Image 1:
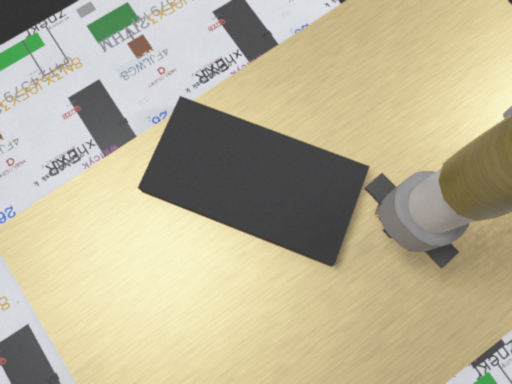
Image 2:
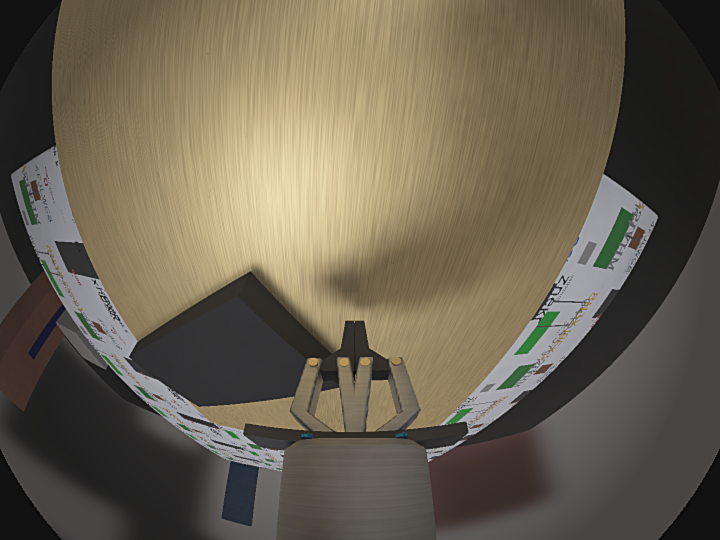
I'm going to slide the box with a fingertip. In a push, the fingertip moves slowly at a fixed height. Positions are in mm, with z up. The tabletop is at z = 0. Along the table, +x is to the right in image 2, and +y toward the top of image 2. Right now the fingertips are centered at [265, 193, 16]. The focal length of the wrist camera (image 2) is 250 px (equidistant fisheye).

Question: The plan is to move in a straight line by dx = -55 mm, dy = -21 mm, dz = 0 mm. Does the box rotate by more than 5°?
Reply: No

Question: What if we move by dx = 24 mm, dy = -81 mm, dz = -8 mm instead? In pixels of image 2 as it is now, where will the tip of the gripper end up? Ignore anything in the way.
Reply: [384, 379]

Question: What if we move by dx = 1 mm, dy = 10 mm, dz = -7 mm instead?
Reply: [356, 306]

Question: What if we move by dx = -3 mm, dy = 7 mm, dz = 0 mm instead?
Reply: [349, 318]

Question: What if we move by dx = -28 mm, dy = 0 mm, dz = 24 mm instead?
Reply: [301, 359]
